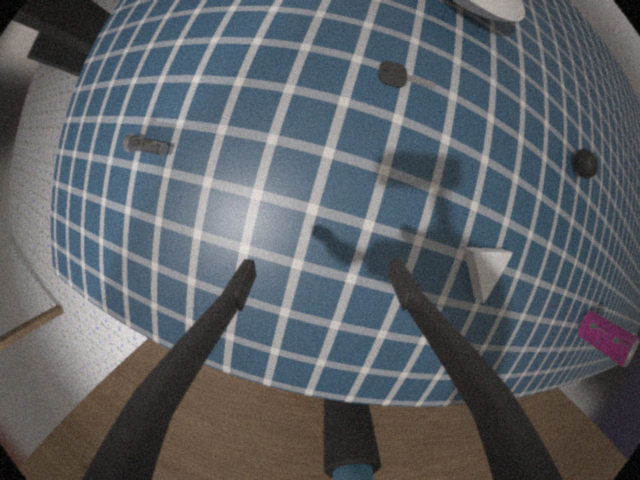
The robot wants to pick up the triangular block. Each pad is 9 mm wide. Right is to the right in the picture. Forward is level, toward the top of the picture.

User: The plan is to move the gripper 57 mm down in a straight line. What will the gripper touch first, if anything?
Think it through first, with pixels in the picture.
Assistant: Path of the gripper's tip: [322, 267] to [322, 244]
Height above the table: 80 mm to 22 mm
Nothing is in the way.
Answer: Nothing
